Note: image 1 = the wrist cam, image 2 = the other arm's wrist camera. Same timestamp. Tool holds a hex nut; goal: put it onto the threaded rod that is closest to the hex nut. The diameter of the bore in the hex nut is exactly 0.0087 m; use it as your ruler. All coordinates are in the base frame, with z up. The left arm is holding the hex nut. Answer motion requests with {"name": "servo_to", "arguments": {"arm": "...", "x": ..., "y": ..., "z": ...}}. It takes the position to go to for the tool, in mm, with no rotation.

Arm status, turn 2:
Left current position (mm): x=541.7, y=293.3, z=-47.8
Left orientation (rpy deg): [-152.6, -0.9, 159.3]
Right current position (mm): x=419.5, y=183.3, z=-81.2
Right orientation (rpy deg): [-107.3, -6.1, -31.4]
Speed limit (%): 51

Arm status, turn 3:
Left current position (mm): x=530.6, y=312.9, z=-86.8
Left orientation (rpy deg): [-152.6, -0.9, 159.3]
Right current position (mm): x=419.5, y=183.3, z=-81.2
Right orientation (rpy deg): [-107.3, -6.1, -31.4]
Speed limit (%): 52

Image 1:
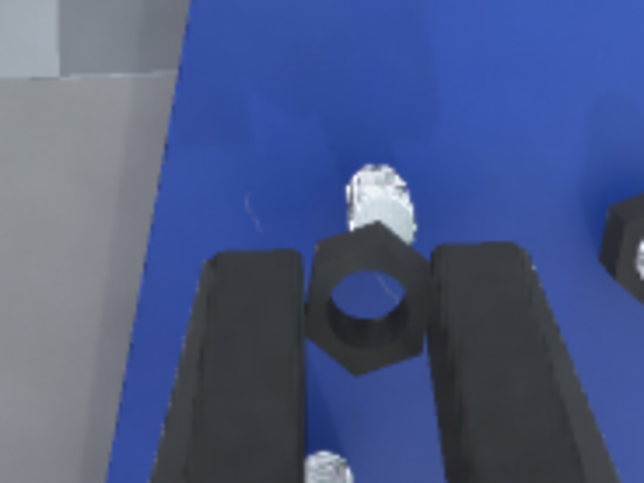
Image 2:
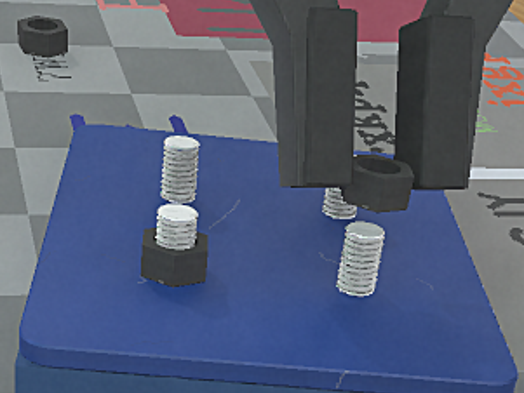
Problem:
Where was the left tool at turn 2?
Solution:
x=541.7, y=293.3, z=-47.8

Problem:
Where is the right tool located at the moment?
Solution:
x=419.5, y=183.3, z=-81.2

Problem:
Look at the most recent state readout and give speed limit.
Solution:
52%
